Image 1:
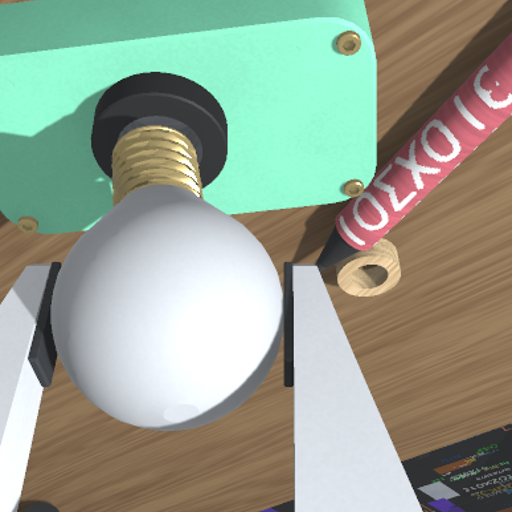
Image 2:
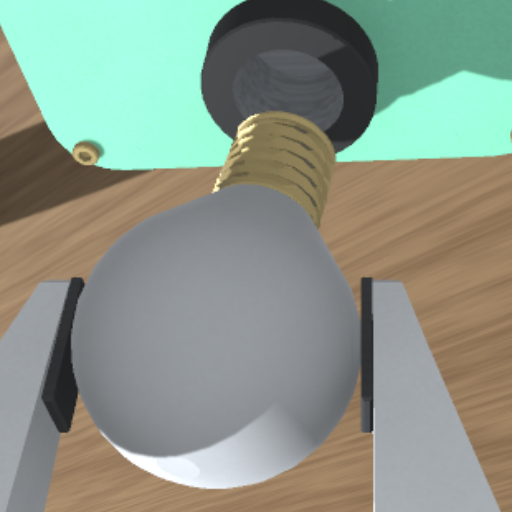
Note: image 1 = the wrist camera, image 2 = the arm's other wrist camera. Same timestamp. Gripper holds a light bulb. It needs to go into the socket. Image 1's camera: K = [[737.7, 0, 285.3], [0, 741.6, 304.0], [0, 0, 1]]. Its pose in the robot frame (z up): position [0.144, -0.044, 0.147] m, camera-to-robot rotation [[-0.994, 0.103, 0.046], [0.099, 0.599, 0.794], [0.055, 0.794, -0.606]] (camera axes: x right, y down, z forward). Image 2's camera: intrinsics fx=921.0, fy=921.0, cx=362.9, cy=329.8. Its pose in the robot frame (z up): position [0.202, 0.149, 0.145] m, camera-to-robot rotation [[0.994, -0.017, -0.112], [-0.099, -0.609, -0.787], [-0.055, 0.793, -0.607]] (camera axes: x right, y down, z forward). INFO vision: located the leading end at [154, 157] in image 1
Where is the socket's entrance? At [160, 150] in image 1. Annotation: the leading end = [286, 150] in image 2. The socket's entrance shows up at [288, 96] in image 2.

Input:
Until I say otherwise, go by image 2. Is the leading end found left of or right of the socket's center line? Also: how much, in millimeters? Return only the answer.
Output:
right, 1.0 mm
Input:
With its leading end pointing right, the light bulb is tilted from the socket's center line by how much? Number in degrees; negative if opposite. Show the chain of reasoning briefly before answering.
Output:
Leading end at [286, 150]
50 mm back along its center line: [196, 412]
If it were straight, that would be at [244, 417]
The difference has a component of 48.1 px left
At about 7.98 px/mm, that's 48.1 / 7.98 = 6.0 mm
Its tail end leans asin(6.0 / 50) = 7° that way, so its leading end points right
Final answer: 7
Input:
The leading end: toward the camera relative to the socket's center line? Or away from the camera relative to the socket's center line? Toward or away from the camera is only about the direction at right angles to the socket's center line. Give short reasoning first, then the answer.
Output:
Image 2: leading end at [286, 150], socket at [288, 96]
Image 1: leading end at [154, 157], socket at [160, 150]
Let g be the gap along the axis, d the offset away from image 2's camera, and s the offset to the right in image 2
s ≈ 1.0 mm
In image 2 it looks 8.3 mm out along the axis: 0.63 g + 0.78 d = 8.3
In image 1 it looks 1.5 mm out along the axis: 0.66 g - 0.75 d = 1.5
Solving: g = 7.5 mm, d = 4.6 mm
Final answer: away
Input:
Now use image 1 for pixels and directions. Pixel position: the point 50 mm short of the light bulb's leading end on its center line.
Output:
[176, 369]
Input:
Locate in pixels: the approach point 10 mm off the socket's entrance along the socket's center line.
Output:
[157, 183]
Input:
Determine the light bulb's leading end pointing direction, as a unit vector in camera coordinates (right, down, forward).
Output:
[-0.18, -0.78, 0.60]
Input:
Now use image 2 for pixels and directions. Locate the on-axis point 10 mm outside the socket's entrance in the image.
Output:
[281, 138]
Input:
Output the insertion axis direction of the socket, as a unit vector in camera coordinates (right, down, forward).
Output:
[0.05, -0.79, 0.61]
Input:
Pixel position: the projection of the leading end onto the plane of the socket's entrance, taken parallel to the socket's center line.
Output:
[291, 119]
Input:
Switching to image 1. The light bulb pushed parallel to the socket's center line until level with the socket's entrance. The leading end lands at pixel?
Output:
[156, 132]
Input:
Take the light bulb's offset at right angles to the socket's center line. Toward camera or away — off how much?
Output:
4.6 mm toward the camera.
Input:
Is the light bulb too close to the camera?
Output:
Yes.
